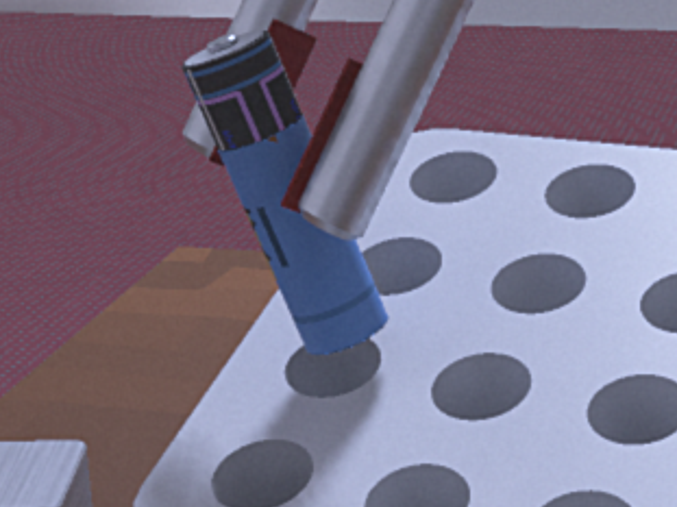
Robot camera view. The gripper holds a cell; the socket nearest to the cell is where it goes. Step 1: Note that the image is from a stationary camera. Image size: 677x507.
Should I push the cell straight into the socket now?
Not yet. Swing the cell's rear end 8° right and 20° toward the camera, pivoting on its tip. Shift the cell 0.4 cm left. Then guide it straight in.
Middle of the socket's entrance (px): (332, 364)
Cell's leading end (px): (348, 335)
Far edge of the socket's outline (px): (325, 335)
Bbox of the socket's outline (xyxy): [284, 332, 381, 397]
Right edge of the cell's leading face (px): (389, 318)
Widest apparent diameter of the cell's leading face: 89 px
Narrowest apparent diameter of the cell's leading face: 27 px
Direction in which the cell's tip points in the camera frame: [0.35, 0.87, 0.35]
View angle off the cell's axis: 72°
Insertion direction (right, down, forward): [0.15, 0.74, 0.65]
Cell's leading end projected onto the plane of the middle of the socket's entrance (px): (354, 359)
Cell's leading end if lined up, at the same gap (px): (326, 341)
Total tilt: 22°
